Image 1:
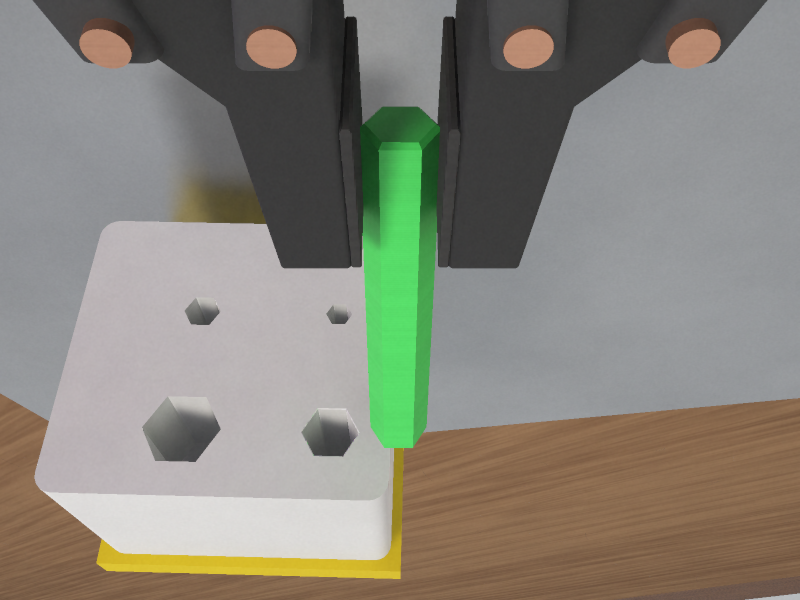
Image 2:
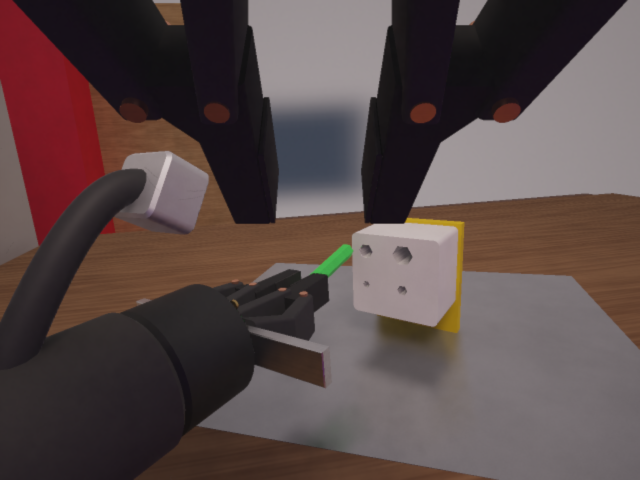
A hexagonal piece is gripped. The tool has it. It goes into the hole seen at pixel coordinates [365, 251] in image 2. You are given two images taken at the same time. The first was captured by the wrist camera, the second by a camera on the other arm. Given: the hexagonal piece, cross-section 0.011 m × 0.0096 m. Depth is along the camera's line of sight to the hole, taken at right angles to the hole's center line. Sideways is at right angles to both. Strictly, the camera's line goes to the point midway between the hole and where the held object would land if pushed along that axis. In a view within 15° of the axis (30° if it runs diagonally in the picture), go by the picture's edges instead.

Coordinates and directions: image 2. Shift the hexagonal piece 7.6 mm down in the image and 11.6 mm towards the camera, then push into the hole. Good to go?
Not yet. Tilt the hexagonal piece's rear end 10° up in the image and 6° towards the camera, pivoting on its tip. Then make that move, and push it straight in.
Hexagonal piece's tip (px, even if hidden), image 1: [398, 428]
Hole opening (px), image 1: [330, 431]
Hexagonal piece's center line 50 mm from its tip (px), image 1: [399, 242]
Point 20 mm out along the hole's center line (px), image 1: [321, 390]
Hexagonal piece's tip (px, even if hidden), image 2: [347, 249]
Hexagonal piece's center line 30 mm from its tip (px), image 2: [328, 267]
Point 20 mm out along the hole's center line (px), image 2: [353, 257]
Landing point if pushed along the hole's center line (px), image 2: [350, 248]
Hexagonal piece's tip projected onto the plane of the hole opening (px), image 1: [398, 436]
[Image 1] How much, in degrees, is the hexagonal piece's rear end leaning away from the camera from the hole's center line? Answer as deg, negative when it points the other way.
+12
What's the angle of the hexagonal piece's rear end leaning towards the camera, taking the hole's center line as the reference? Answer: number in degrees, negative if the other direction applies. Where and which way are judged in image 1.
-12
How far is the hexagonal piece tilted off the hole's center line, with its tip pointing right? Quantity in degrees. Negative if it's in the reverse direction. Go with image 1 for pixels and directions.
-2
